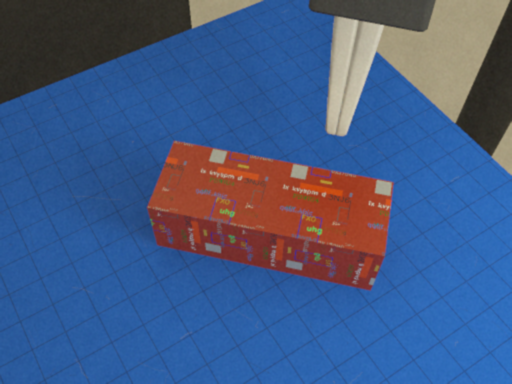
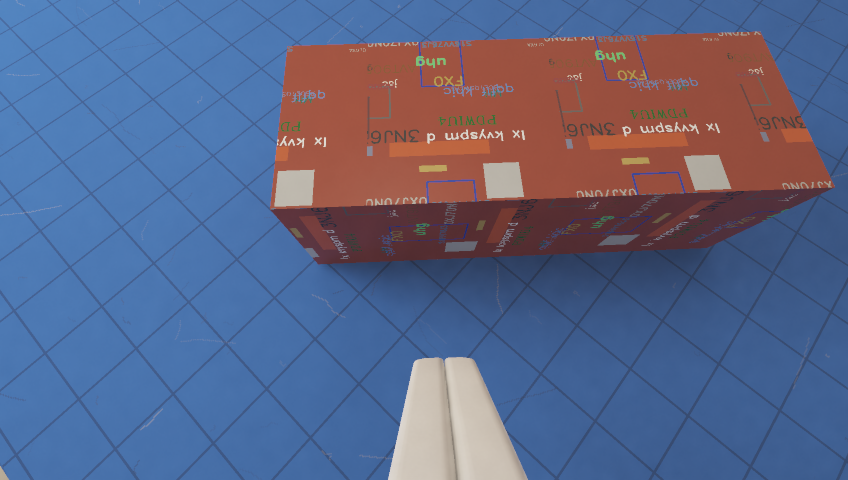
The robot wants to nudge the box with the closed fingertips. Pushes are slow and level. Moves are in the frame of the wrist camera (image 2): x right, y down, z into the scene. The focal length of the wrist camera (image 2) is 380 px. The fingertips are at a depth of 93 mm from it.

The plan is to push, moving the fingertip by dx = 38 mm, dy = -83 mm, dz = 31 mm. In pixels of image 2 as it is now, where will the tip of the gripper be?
[555, 84]

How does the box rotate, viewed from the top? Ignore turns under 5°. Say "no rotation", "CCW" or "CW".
no rotation
